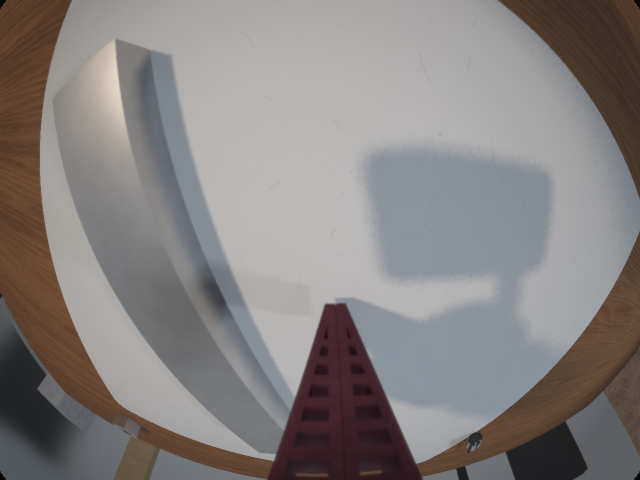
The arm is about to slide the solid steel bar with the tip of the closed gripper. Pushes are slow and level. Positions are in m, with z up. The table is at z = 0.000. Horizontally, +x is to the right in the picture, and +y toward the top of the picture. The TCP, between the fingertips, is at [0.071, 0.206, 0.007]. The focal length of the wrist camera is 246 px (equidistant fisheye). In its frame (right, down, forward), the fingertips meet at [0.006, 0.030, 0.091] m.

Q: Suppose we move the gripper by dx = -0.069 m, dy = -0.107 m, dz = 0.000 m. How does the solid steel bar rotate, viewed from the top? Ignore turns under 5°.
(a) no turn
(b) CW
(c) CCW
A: b

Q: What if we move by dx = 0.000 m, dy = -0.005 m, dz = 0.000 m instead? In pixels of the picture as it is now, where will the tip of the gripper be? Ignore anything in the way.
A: [334, 326]

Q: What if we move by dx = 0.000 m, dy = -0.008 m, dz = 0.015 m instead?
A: [335, 360]

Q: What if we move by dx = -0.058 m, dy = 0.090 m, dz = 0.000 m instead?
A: [156, 77]

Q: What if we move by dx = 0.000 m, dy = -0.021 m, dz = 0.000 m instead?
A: [333, 351]

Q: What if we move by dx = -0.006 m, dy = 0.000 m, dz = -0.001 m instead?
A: [319, 315]
